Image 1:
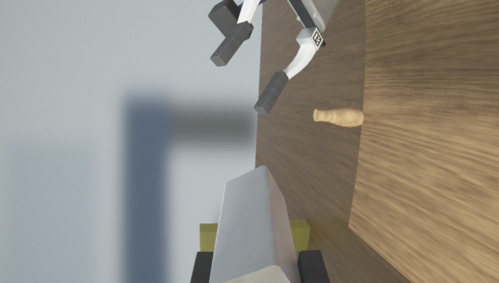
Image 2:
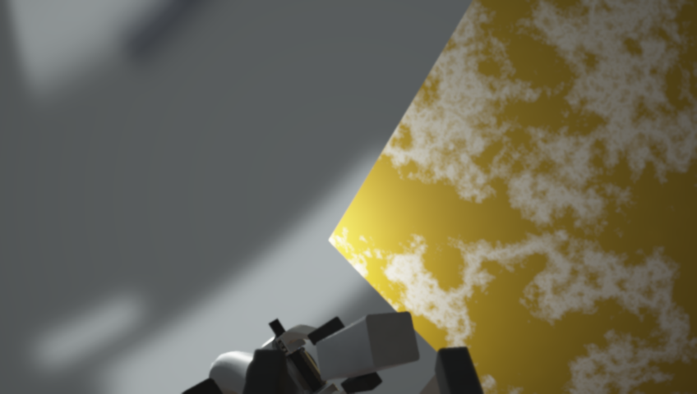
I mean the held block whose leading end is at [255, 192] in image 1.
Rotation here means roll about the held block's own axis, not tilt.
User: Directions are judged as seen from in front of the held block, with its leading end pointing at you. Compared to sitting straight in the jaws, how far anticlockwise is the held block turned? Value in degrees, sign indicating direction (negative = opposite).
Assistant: -27.3
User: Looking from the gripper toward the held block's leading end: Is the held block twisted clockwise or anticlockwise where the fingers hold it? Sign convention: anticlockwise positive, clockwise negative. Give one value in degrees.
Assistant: 27.3
